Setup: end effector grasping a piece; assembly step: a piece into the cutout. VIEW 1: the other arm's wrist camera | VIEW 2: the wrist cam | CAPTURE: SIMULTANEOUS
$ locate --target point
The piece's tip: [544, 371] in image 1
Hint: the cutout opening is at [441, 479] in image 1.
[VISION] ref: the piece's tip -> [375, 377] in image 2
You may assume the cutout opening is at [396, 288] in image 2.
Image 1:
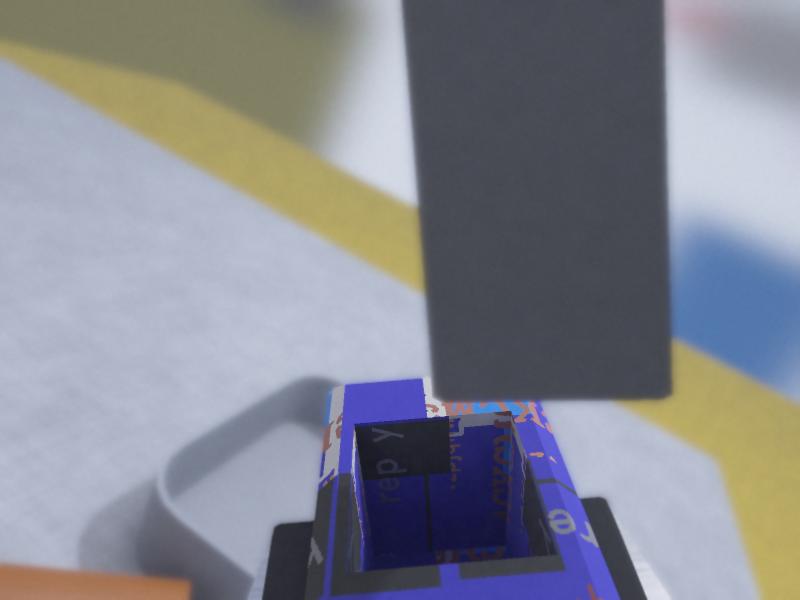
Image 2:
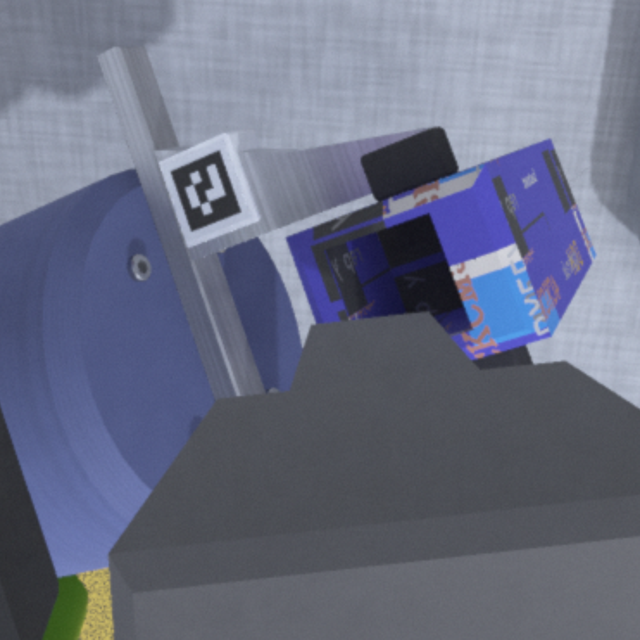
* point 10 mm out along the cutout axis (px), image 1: [437, 402]
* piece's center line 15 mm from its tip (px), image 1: [534, 188]
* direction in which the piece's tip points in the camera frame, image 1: [0.09, 0.99, 0.13]
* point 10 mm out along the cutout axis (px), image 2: [374, 303]
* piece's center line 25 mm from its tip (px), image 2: [383, 418]
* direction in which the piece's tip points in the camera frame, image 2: [0.00, 0.11, 0.99]
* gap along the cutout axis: 14.0 mm
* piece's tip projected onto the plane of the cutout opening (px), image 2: [406, 349]
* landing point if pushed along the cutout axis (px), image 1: [535, 487]

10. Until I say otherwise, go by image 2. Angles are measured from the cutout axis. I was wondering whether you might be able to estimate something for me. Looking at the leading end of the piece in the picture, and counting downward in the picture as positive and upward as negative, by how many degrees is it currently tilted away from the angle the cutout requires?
+8.4°

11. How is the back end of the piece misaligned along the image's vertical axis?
Tilted up

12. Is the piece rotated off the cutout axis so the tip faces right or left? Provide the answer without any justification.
left

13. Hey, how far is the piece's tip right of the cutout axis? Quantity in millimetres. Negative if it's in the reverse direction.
1.5

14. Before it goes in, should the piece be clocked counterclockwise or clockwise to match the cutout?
counterclockwise

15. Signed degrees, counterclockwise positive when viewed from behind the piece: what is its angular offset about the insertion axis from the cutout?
-14.0

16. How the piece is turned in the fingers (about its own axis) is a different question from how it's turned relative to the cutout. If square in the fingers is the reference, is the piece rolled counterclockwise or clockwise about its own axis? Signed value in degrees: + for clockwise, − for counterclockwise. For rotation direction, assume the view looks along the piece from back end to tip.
-2.2

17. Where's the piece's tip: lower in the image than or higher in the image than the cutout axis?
lower

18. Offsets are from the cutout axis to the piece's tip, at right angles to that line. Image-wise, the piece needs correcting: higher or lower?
Higher
